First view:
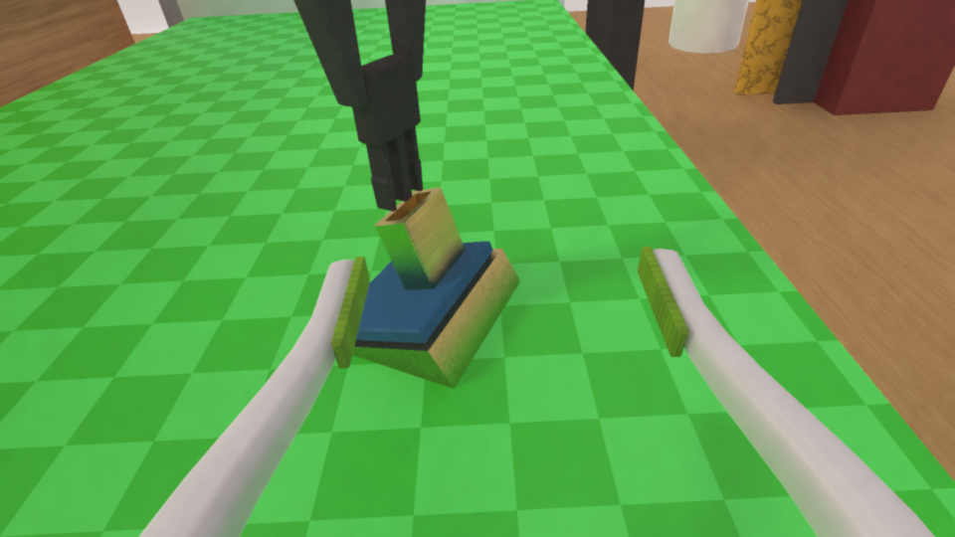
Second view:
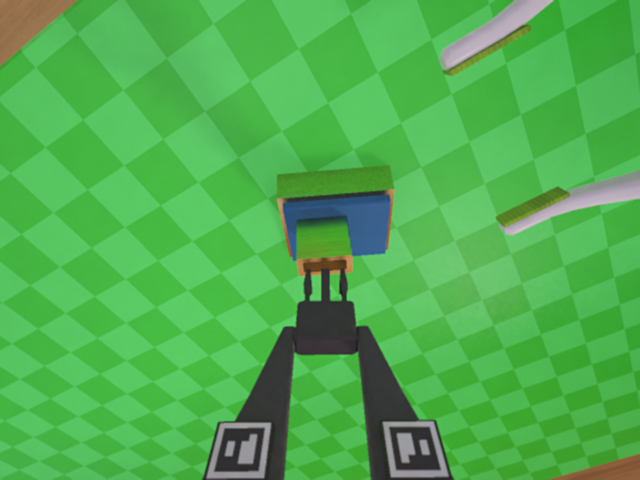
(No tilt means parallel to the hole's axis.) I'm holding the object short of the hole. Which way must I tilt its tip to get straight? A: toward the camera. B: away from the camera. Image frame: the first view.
A
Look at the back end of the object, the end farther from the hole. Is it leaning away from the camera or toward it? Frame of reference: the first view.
Toward it
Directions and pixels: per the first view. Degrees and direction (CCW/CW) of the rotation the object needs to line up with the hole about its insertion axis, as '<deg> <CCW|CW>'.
3 CCW
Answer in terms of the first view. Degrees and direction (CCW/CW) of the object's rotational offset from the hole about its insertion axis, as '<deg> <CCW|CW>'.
3 CW
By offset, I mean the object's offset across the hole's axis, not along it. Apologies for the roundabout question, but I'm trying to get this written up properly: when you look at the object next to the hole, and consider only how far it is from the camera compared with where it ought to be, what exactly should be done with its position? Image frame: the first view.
Move it closer to the camera
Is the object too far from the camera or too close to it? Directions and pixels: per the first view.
Too far from the camera, by 2 mm.
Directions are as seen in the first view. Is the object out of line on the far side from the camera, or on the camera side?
On the far side from the camera, 2 mm.
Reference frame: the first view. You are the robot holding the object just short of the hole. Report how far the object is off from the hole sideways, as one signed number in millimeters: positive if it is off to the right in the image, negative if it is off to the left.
-2 mm
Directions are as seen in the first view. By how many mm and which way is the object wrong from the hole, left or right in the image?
2 mm left
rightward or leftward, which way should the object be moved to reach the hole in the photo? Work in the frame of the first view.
rightward
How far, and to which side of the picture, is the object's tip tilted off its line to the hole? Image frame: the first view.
14° to the left
